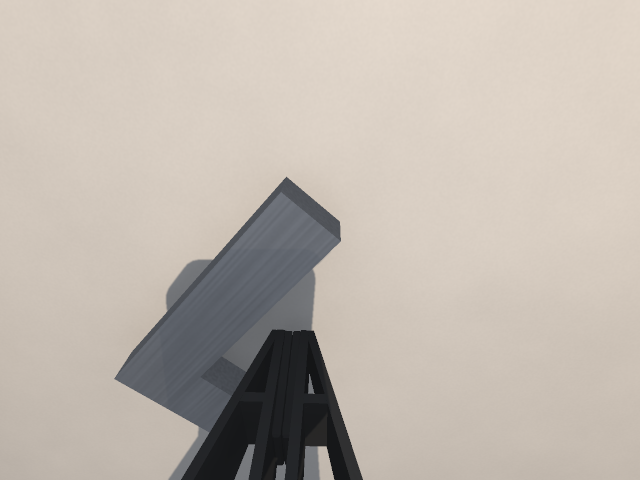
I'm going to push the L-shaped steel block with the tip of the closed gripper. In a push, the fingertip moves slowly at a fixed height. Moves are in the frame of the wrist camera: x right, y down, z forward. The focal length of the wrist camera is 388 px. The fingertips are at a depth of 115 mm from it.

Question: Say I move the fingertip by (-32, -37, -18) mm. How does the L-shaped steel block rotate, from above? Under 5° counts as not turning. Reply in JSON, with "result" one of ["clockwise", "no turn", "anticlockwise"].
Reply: {"result": "anticlockwise"}
